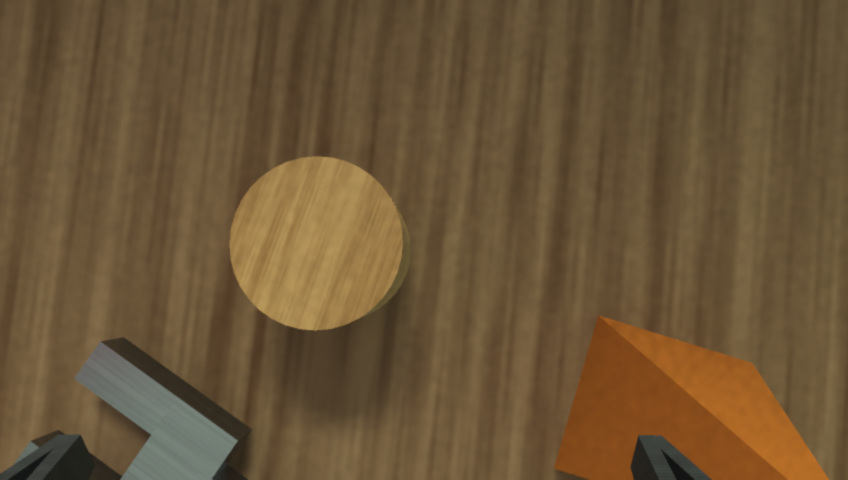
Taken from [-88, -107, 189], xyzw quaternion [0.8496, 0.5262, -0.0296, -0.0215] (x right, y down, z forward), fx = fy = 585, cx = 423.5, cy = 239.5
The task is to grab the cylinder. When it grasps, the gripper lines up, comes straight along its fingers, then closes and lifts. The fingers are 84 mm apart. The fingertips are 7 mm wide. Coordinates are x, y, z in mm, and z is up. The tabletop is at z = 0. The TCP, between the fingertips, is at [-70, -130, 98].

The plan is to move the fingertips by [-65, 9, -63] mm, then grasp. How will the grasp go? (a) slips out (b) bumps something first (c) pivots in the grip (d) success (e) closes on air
a
